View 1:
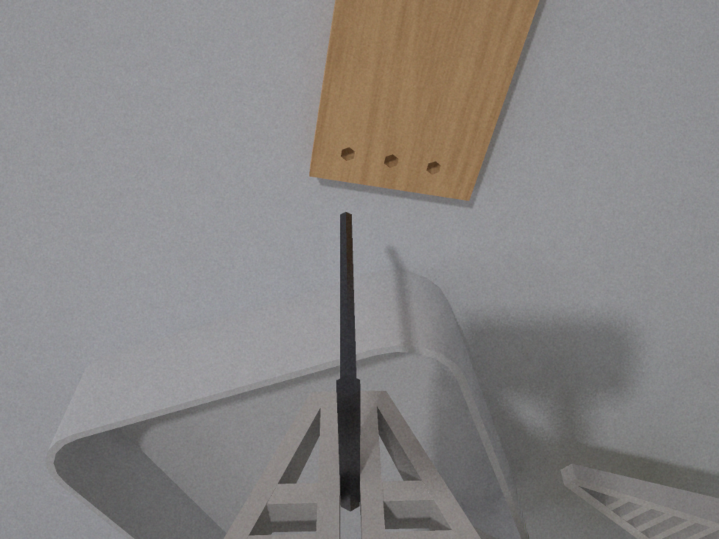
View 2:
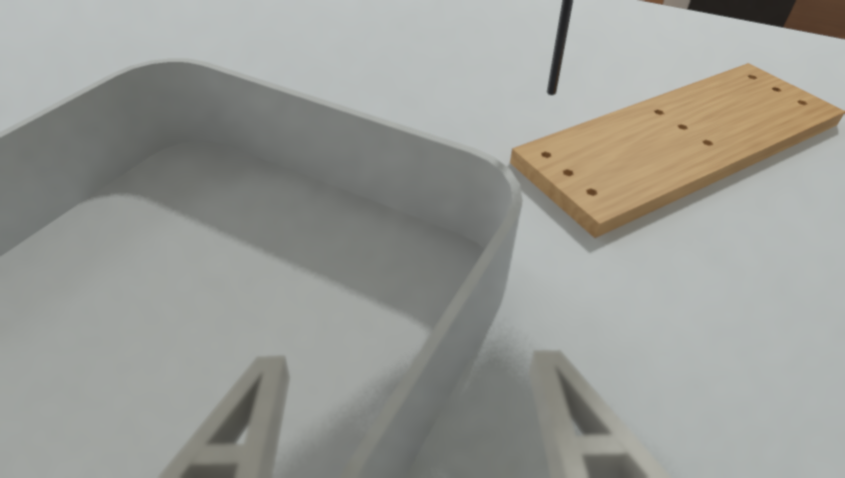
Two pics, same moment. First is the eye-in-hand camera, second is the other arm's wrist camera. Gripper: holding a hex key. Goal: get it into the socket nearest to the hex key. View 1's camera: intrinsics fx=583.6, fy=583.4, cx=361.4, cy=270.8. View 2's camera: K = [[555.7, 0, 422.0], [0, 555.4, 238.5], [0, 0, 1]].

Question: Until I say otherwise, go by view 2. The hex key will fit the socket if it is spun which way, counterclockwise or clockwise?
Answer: clockwise
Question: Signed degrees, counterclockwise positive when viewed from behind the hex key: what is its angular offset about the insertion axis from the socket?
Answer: +11
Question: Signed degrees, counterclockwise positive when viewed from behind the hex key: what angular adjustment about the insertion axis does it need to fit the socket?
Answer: -11
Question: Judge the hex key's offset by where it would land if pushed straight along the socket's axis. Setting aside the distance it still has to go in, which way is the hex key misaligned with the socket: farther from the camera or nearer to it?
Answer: Nearer
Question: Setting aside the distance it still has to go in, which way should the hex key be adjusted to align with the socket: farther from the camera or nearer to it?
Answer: Farther
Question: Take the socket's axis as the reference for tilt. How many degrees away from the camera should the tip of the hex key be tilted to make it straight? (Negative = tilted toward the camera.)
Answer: -2°
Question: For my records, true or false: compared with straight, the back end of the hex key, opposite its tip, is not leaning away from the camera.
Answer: True
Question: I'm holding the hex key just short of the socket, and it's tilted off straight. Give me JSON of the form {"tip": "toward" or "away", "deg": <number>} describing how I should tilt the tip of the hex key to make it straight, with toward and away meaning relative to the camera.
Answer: {"tip": "toward", "deg": 2}
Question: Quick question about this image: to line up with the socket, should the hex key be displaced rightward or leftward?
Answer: It should be displaced rightward.
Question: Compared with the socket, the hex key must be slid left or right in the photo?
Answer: Right
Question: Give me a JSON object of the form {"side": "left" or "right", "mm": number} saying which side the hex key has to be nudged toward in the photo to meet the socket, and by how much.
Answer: {"side": "right", "mm": 2.5}
